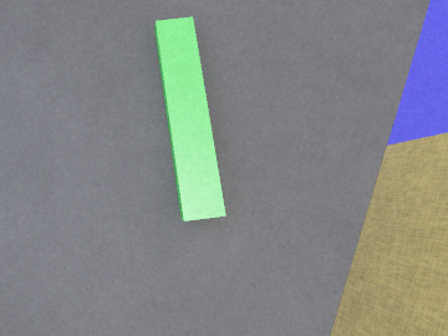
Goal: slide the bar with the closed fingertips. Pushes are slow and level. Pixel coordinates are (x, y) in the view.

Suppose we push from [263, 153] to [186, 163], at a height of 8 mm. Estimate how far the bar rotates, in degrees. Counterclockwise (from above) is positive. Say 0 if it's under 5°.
-19
